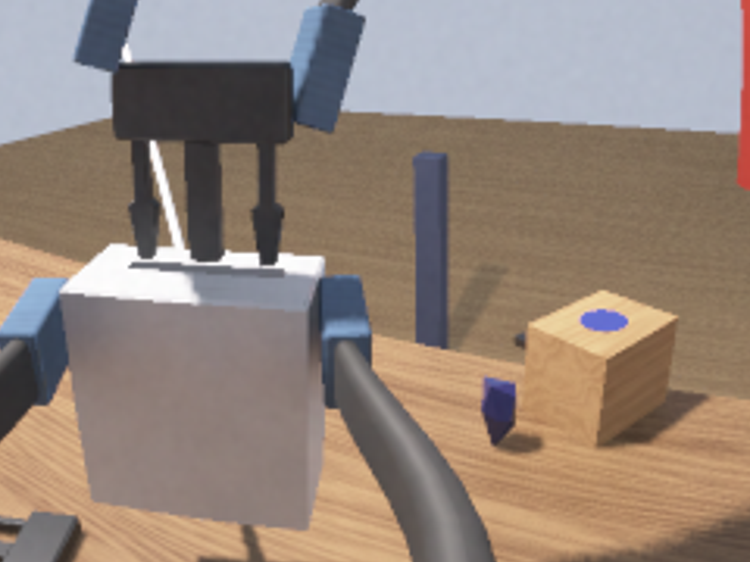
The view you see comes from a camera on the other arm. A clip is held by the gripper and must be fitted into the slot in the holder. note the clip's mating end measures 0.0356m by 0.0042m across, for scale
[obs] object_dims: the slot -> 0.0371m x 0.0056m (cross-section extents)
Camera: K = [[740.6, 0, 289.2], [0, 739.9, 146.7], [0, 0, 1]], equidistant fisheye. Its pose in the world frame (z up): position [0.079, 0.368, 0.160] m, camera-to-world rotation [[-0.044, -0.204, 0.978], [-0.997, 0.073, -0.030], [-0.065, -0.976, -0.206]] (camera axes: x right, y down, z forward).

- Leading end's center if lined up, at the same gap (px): (204, 258)
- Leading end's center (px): (207, 259)
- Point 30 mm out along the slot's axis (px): (199, 140)
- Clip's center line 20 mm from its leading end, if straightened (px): (203, 174)
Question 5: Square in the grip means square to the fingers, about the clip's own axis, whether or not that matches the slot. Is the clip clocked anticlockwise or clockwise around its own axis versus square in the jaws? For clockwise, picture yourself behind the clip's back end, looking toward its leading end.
Clockwise
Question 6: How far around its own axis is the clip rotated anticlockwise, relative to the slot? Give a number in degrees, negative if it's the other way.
0
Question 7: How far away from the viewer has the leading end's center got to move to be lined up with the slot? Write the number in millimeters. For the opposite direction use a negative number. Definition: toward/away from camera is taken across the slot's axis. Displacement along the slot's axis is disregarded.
+0.6
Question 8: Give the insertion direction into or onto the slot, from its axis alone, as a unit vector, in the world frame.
[0.01, 0.05, -1.00]
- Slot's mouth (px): (205, 269)
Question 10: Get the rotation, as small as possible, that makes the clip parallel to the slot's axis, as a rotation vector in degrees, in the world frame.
[0, 0, 0]
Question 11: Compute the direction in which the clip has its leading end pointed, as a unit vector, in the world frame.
[0.01, 0.05, -1.00]
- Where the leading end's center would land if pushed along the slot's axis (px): (207, 269)
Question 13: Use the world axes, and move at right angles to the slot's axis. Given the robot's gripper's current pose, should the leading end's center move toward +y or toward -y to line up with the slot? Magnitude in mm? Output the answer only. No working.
+y, 0.5 mm
